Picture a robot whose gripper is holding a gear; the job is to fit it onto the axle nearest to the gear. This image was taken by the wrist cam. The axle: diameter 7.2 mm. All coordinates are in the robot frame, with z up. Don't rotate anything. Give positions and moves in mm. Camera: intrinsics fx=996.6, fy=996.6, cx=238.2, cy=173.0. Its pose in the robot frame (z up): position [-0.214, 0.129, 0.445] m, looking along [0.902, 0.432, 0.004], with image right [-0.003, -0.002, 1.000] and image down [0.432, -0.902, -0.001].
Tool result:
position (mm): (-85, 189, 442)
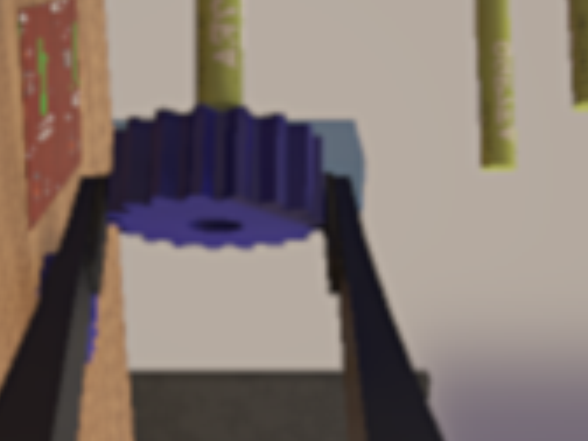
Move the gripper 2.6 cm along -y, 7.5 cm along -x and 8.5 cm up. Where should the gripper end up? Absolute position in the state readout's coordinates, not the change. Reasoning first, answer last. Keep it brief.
Now at (-85, 189, 442)
Move by (-75, -26, 85)
x: -85 - 75 = -160
y: 189 - 26 = 163
z: 442 + 85 = 527
Answer: (-160, 163, 527)
